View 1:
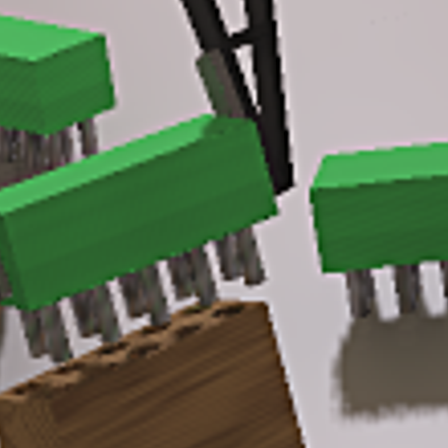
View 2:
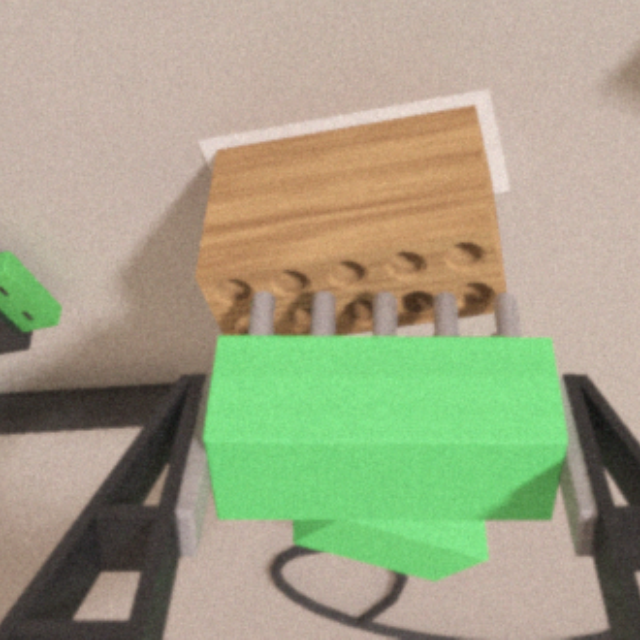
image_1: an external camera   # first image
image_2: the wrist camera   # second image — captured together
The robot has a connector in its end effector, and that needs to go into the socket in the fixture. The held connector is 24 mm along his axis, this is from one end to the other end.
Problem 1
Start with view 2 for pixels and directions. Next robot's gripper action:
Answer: Twist the connector 13 deg counterclockwise, as seen from its tail end. Shift the connector 4 mm left and 1 mm closer to the camera. Then push it straight in.

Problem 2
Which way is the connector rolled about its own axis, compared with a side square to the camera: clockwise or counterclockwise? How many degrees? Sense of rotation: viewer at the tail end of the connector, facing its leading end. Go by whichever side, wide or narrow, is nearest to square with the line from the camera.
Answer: clockwise, 1 deg
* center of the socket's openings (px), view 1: x=128, y=349
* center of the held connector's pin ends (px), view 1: x=149, y=318
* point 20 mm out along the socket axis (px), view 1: x=93, y=219
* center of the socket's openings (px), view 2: x=354, y=294
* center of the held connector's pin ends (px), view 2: x=384, y=319
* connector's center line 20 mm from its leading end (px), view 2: x=384, y=451
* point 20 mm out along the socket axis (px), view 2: x=352, y=420
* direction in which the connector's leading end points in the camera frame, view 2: [0.01, -0.62, 0.79]
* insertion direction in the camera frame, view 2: [0.00, -0.61, 0.79]
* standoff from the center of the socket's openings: 3 mm
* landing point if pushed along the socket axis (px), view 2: x=383, y=299
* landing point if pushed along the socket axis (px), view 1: x=155, y=340
